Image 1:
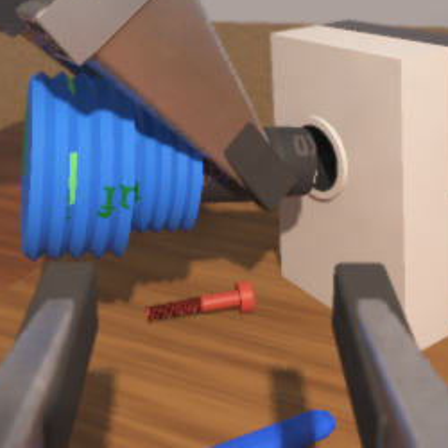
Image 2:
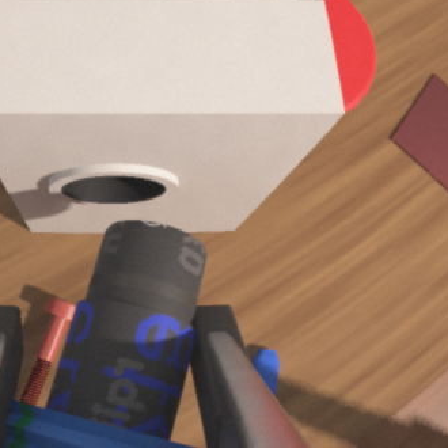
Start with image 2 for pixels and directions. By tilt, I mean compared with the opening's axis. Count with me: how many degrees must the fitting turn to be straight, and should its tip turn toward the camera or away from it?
10 degrees, toward the camera.
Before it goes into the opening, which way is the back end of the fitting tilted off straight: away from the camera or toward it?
The back end is tilted 10° toward the camera.
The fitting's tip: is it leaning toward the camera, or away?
away
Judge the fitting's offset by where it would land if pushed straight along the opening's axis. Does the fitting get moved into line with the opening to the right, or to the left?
left
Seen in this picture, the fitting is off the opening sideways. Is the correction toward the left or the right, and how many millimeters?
Toward the left, 9.8 mm
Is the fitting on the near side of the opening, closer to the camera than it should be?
Yes
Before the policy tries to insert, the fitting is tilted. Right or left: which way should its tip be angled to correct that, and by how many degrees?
Left, 15 degrees
